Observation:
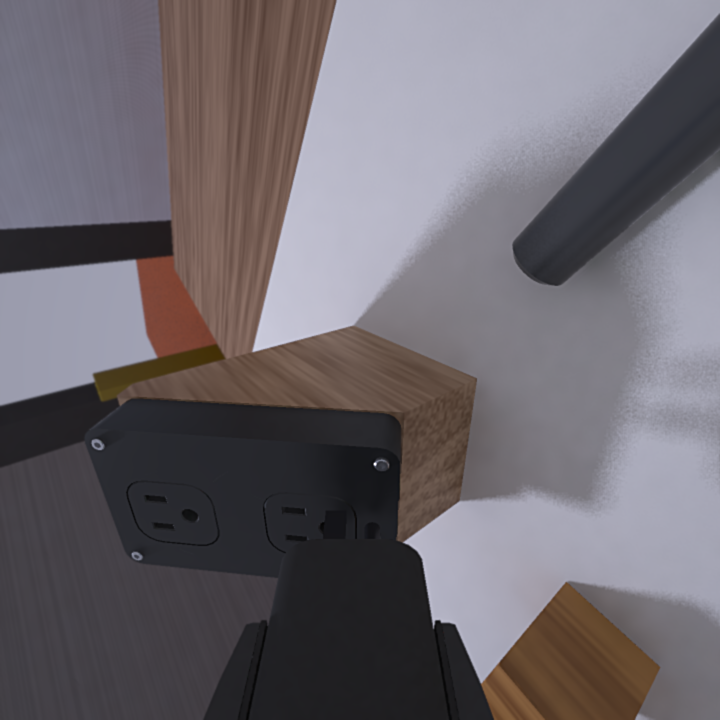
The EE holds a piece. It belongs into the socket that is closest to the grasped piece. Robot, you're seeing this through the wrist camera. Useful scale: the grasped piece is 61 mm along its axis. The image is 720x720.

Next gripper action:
Swing the piece's back end 6° left, pivoting on its tip. Move the piece 1.34 cm left and 0.95 cm farther from the camera. Then guide it straight in.
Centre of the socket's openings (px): (310, 527)
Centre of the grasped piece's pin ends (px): (353, 526)
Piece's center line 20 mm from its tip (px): (352, 587)
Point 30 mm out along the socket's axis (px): (284, 618)
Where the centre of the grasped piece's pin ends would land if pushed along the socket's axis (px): (355, 515)
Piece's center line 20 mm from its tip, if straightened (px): (343, 587)
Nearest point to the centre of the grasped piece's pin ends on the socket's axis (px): (307, 537)
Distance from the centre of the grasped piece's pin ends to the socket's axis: 1.65 cm
